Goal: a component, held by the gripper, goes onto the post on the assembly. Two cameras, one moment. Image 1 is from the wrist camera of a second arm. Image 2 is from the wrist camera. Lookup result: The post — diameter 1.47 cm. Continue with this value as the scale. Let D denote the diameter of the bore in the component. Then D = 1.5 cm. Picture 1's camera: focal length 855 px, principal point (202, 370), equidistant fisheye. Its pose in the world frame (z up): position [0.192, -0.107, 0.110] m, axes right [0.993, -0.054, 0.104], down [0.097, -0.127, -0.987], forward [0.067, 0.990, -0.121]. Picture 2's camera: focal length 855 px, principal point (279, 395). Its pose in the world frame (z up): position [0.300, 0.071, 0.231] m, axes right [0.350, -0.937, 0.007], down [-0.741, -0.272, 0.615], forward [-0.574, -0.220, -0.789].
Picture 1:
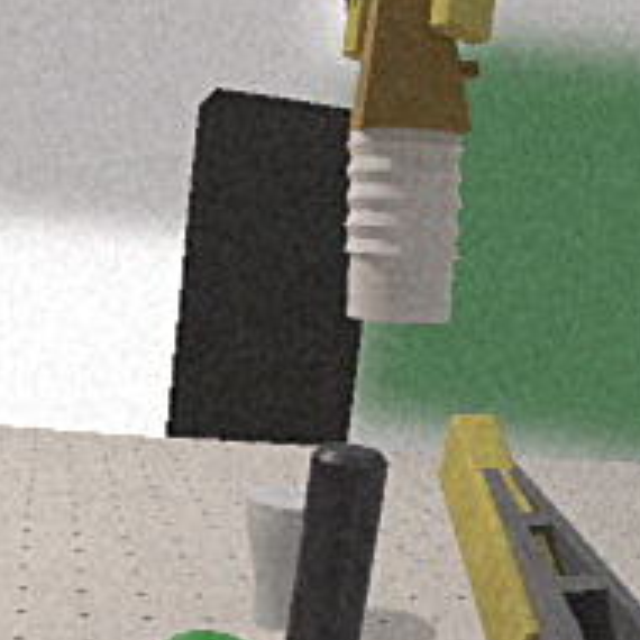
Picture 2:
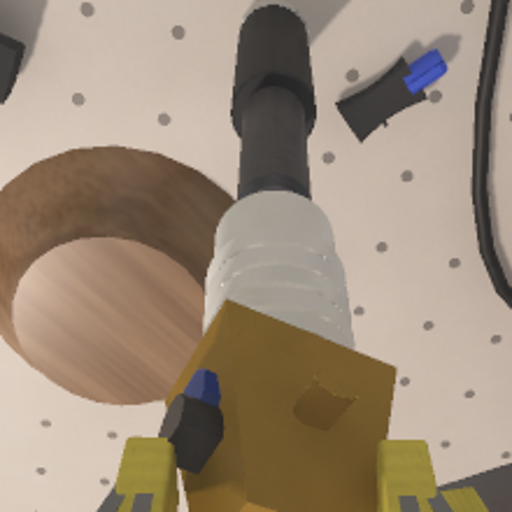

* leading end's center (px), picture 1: (398, 318)
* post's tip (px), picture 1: (351, 449)
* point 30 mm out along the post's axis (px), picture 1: (371, 288)
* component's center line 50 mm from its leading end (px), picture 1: (406, 53)
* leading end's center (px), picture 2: (274, 242)
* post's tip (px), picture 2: (274, 213)
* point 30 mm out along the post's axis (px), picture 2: (274, 295)
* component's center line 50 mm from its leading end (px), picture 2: (282, 471)
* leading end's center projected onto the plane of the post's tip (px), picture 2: (274, 178)
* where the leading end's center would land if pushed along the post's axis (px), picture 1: (381, 449)
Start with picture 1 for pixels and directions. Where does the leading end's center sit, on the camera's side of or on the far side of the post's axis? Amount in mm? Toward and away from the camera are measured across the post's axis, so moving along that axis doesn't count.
far side, 4.2 mm
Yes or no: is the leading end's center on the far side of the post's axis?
yes
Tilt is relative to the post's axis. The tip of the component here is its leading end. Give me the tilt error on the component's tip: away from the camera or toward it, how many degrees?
Away from the camera, 3.9°
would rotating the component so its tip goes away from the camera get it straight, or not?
no
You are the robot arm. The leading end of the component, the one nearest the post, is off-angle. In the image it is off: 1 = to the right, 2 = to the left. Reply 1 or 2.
1
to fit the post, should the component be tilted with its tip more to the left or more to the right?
left
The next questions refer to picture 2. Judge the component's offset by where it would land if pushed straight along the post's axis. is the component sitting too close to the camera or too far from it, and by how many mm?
too close to the camera, 7.0 mm
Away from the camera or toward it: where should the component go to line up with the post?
Away from it
